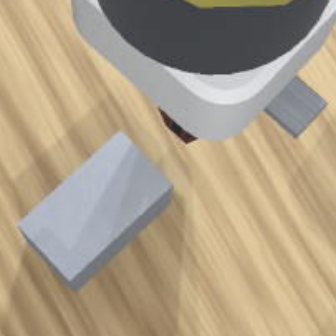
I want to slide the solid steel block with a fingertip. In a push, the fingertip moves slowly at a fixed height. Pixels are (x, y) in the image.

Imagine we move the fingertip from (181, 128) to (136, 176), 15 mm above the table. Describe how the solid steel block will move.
It slides along with almost no turn.
